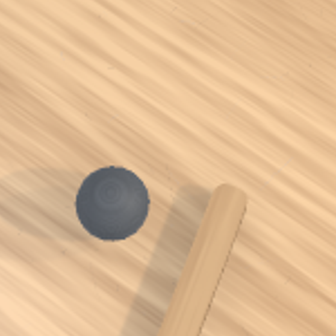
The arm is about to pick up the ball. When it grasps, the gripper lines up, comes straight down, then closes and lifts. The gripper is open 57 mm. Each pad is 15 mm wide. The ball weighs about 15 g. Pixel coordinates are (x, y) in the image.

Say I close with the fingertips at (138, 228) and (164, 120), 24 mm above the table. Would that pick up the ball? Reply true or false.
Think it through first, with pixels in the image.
Way in: a finger hits the ball at (122, 222).
Answer: false
